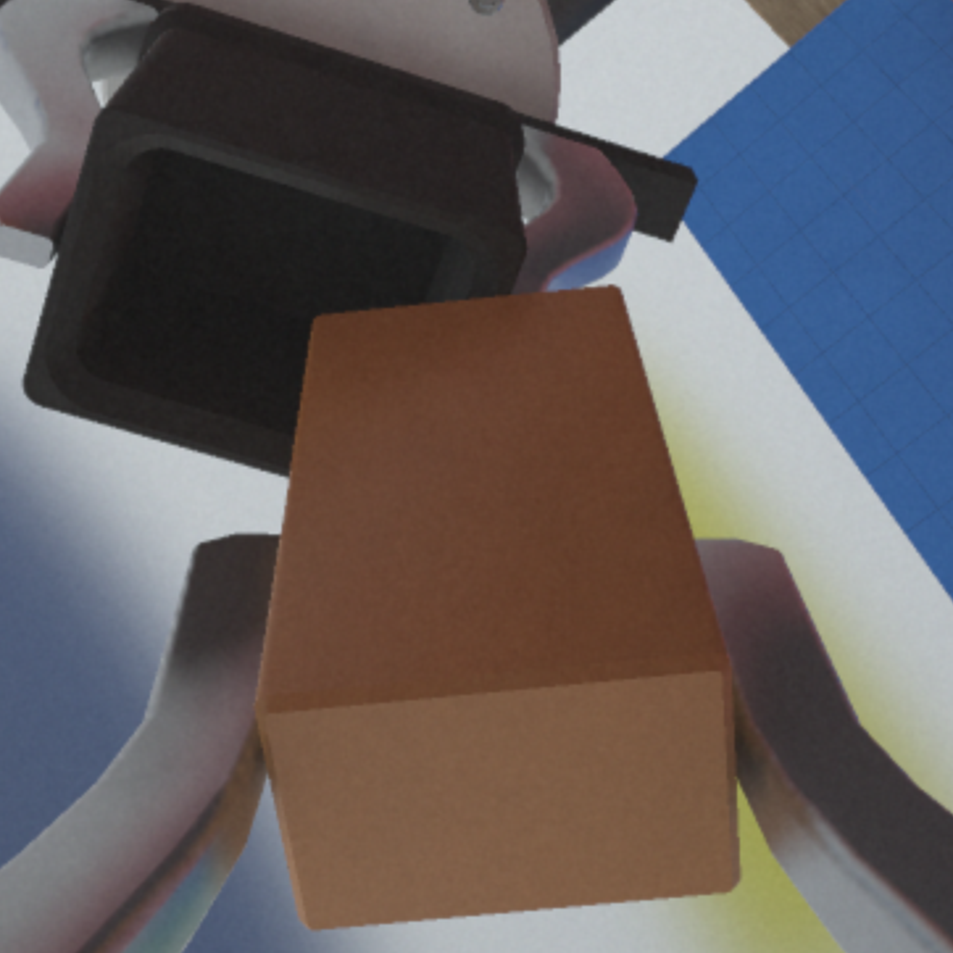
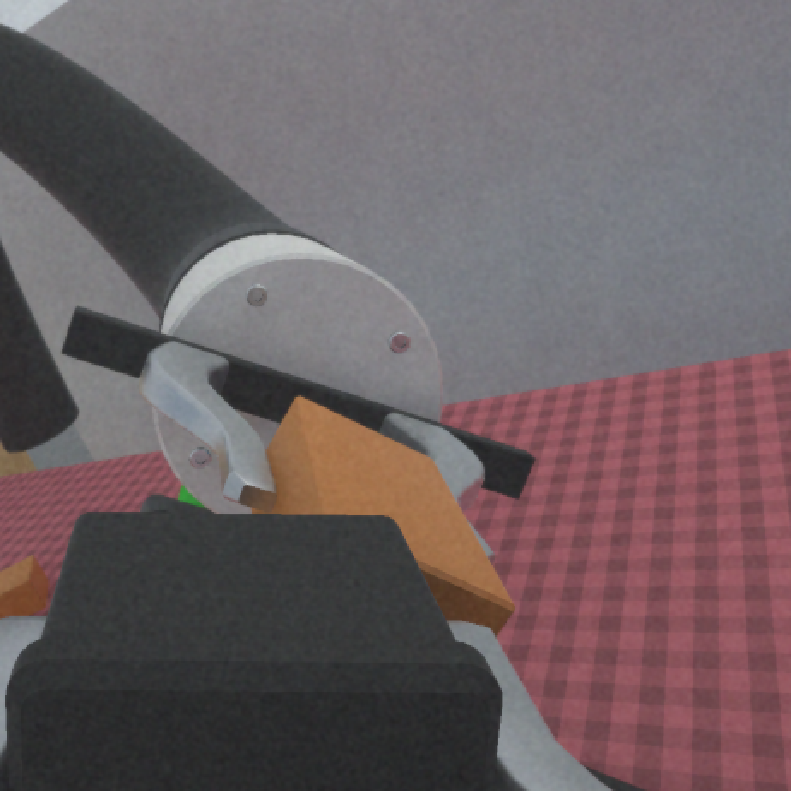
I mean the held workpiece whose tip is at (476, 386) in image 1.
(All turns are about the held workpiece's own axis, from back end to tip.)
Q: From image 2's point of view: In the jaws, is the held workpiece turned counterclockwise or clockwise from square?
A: Clockwise

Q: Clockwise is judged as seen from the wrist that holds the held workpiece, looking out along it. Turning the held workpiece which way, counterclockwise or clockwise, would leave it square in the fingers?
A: Clockwise

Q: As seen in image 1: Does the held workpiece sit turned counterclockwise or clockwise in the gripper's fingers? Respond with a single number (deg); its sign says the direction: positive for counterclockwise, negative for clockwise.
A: 8
